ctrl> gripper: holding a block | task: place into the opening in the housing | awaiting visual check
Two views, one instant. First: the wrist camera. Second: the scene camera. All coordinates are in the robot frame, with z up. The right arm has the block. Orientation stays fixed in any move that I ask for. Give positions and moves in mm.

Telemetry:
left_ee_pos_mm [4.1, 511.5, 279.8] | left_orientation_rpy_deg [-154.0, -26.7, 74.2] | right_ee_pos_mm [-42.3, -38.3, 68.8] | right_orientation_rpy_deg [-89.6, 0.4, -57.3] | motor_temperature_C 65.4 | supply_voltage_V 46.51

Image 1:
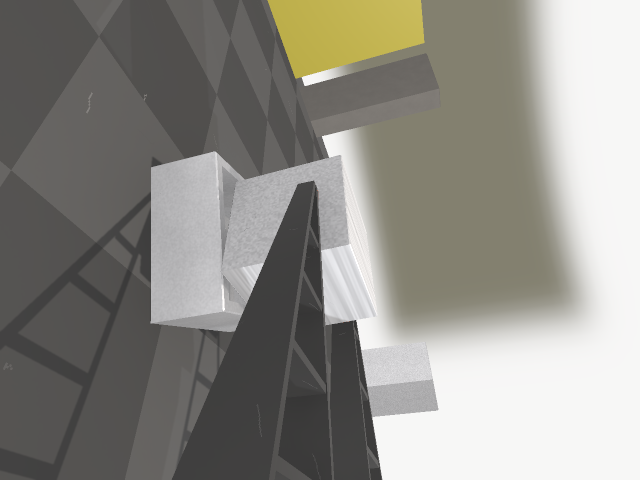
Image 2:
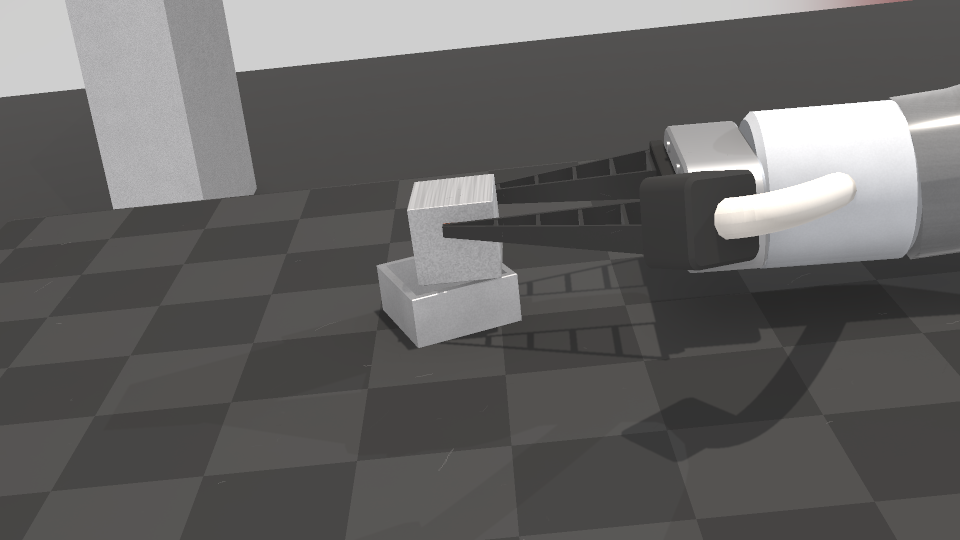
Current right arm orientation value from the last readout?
[-89.6, 0.4, -57.3]
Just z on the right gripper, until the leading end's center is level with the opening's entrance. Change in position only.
[0.0, 0.0, -2.0]
